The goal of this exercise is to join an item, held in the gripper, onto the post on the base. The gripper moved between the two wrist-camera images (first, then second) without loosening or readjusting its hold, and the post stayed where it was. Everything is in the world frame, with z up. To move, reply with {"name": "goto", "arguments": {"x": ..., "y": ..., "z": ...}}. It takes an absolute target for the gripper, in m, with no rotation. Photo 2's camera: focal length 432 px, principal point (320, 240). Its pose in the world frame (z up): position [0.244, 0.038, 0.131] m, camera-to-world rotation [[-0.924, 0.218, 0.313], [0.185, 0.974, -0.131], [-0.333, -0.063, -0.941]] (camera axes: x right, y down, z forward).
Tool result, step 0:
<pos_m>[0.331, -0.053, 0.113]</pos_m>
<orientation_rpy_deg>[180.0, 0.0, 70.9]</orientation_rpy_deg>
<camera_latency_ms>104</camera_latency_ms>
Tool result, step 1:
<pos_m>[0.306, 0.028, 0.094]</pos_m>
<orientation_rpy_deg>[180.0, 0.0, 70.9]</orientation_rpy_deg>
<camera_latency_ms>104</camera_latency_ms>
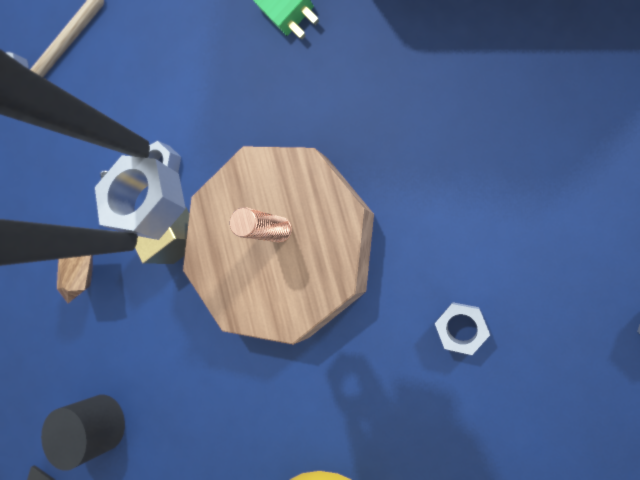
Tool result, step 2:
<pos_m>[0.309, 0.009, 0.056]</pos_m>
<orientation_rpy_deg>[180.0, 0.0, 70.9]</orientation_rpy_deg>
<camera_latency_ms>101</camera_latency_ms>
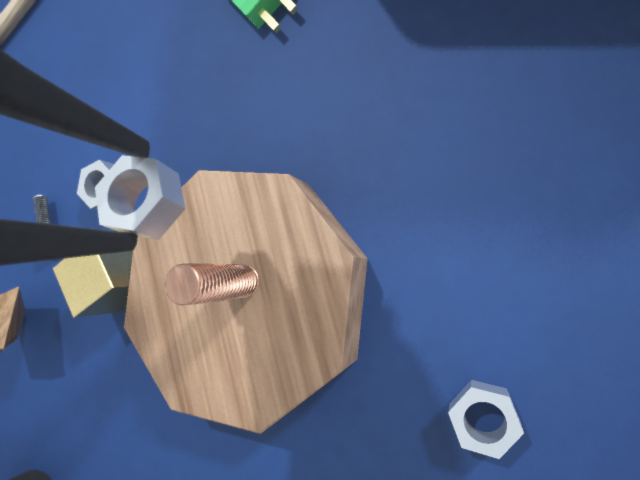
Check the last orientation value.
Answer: [180.0, 0.0, 70.9]
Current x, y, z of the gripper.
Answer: [0.309, 0.009, 0.056]
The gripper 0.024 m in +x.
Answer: {"name": "goto", "arguments": {"x": 0.333, "y": 0.009, "z": 0.056}}
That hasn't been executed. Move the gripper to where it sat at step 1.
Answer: {"name": "goto", "arguments": {"x": 0.306, "y": 0.028, "z": 0.094}}
